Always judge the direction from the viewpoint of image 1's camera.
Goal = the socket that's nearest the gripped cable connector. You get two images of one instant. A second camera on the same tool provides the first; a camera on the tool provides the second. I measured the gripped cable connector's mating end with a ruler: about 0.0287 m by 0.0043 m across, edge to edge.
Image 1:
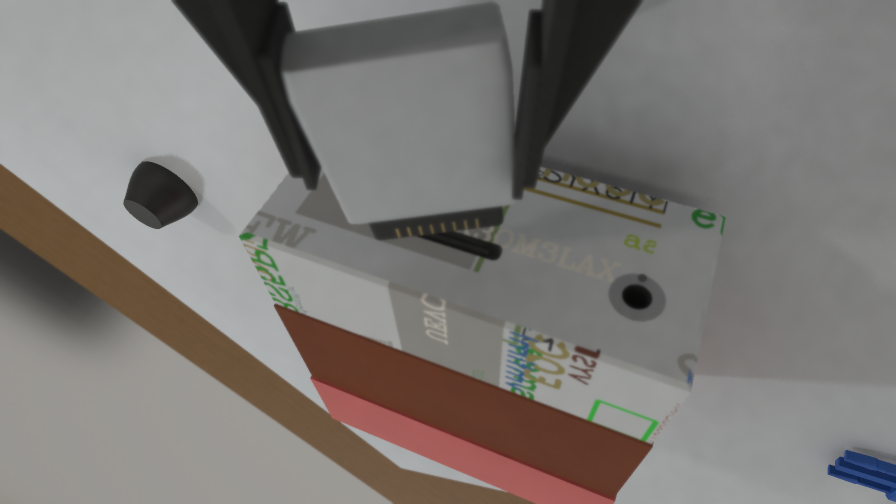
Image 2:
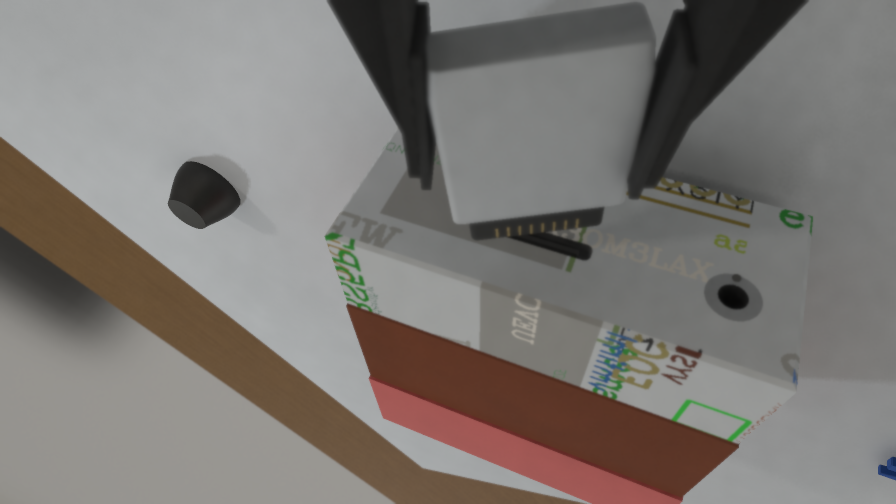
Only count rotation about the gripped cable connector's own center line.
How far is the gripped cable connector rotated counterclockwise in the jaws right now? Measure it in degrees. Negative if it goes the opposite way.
8
